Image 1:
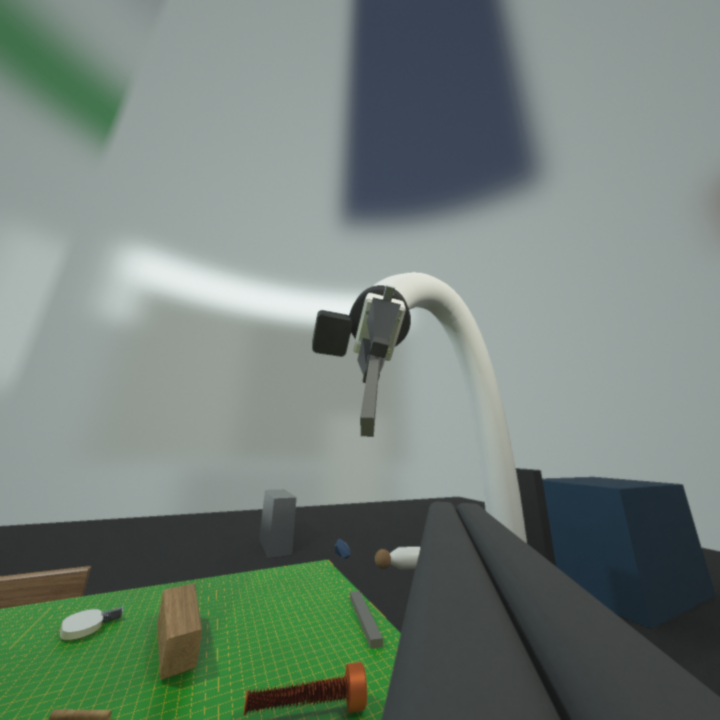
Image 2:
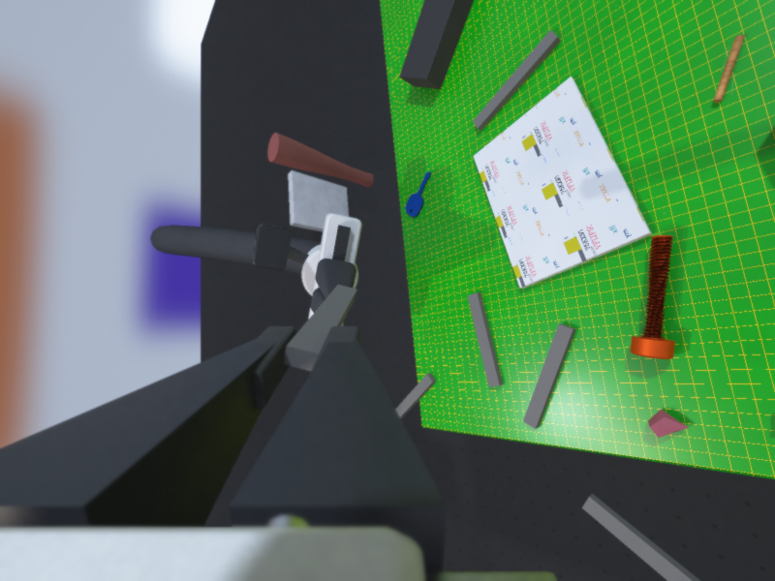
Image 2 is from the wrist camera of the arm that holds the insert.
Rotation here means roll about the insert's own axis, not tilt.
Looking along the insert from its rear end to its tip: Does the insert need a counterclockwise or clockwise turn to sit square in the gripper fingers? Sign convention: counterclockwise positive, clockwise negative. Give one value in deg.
14
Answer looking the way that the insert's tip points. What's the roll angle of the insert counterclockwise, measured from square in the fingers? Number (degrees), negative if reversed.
-14
